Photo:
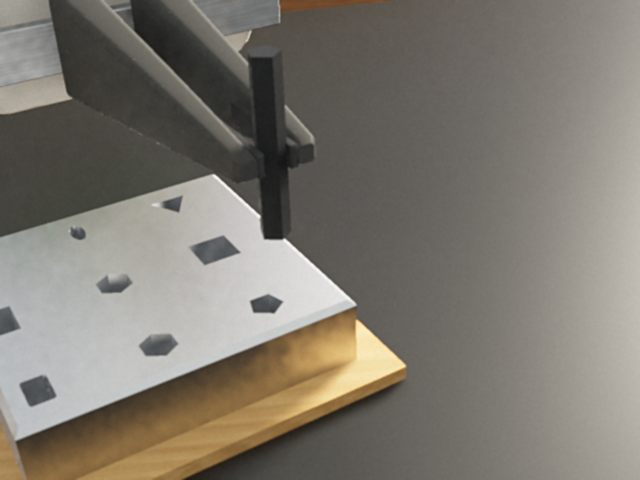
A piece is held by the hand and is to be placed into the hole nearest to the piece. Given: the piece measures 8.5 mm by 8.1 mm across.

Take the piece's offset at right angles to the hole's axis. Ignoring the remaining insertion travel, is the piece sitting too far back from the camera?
Yes.

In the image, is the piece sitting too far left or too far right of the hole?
Right

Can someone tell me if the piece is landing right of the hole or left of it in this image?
It's landing right of it.

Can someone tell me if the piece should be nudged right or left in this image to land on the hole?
It should be nudged left.
